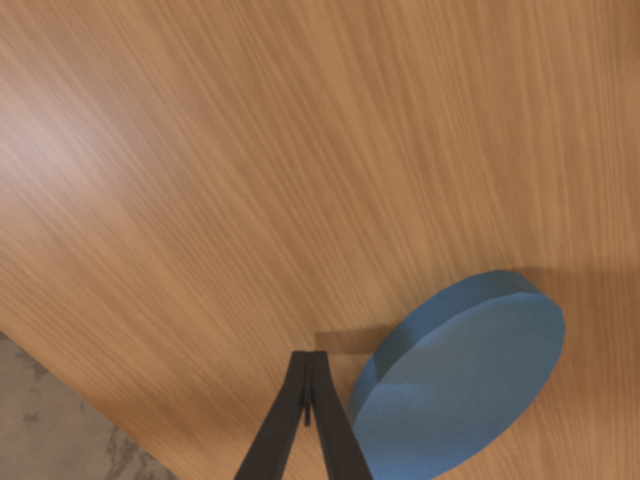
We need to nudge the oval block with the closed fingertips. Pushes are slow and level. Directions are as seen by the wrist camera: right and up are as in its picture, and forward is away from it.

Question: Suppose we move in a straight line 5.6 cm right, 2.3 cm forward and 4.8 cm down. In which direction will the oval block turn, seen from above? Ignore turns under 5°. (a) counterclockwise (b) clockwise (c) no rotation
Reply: a

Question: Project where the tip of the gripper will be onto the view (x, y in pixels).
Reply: [420, 438]
